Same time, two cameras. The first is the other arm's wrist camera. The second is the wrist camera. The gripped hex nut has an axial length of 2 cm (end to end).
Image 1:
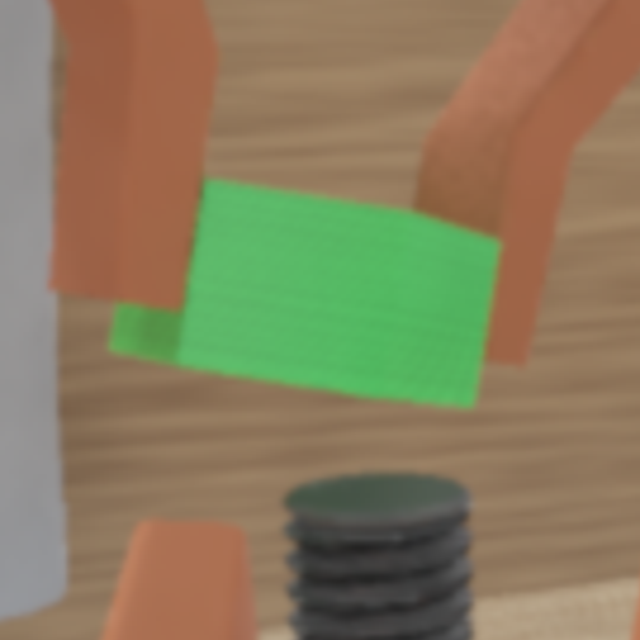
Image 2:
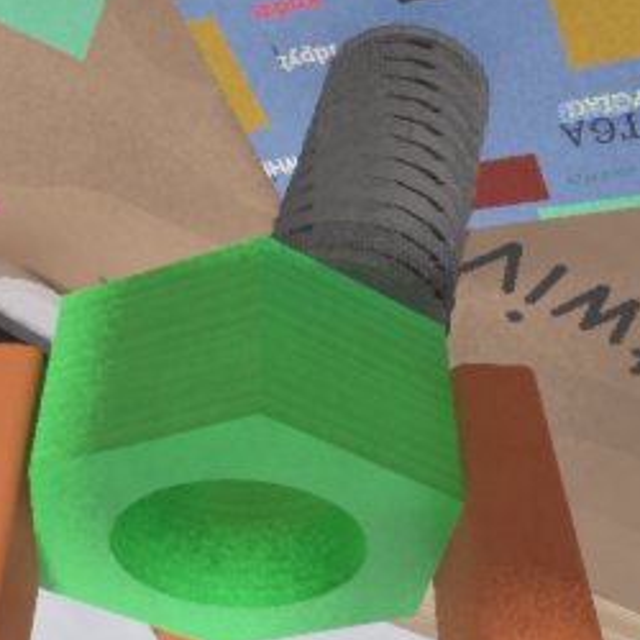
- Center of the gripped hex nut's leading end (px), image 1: [291, 379]
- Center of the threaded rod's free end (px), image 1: [376, 490]
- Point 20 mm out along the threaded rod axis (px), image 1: [371, 328]
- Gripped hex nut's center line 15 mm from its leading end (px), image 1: [311, 256]
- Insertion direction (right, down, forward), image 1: [0.03, 0.99, 0.17]
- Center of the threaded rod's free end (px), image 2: [345, 323]
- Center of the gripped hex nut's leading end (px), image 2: [244, 376]
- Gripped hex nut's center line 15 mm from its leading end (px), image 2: [239, 499]
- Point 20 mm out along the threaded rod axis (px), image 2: [307, 465]
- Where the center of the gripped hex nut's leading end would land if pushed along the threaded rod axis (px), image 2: [276, 280]
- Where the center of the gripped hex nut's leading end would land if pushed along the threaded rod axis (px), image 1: [296, 494]
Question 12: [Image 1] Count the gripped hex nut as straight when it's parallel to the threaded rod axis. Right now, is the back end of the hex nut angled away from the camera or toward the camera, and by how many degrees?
Away from the camera, 7 degrees
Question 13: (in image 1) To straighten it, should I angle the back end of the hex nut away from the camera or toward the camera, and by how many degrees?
Toward the camera, 7 degrees
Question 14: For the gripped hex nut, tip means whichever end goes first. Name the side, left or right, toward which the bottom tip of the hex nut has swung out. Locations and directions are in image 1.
left
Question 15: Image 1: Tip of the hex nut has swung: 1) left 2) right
1
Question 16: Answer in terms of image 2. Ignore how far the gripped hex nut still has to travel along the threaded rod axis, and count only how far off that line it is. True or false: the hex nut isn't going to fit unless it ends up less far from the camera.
False
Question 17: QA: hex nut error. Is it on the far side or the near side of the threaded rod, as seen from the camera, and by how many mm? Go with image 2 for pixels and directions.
Near side, 4 mm
